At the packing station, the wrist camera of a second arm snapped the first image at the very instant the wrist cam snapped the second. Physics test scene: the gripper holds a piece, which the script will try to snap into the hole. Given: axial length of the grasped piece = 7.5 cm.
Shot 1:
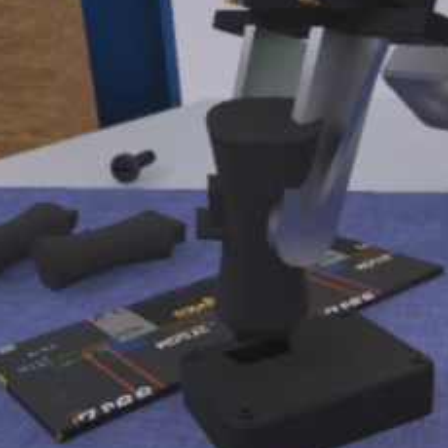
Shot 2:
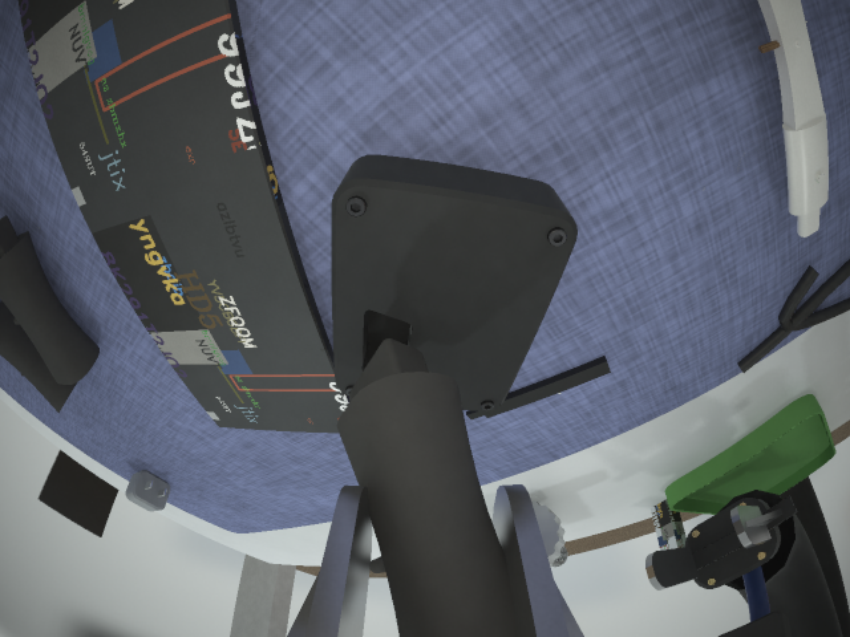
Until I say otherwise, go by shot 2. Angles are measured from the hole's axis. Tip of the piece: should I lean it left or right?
Right.
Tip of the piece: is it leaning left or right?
Left.
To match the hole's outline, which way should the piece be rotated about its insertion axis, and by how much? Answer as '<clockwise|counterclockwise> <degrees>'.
counterclockwise 21
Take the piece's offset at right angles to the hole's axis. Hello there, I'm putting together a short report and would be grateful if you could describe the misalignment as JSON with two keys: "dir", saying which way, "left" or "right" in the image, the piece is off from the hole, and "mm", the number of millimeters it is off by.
{"dir": "right", "mm": 0.8}
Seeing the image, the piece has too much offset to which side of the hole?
The right
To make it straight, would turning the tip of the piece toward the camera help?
No
